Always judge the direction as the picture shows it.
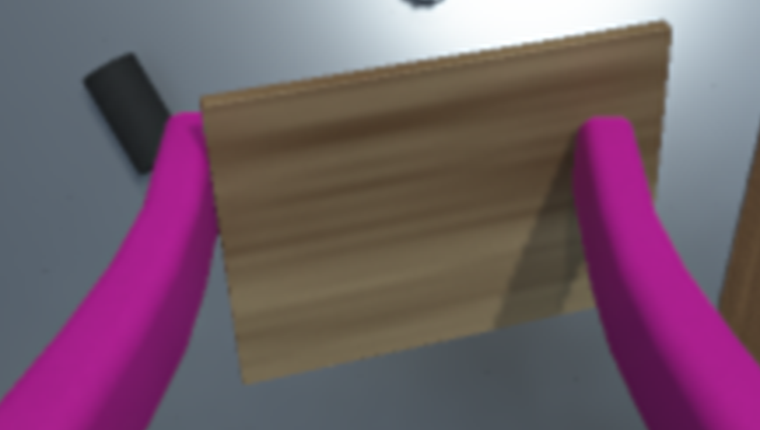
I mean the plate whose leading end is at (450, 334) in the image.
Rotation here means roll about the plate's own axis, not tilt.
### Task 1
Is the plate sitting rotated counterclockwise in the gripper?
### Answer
yes

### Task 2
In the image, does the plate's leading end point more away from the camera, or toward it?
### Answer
away
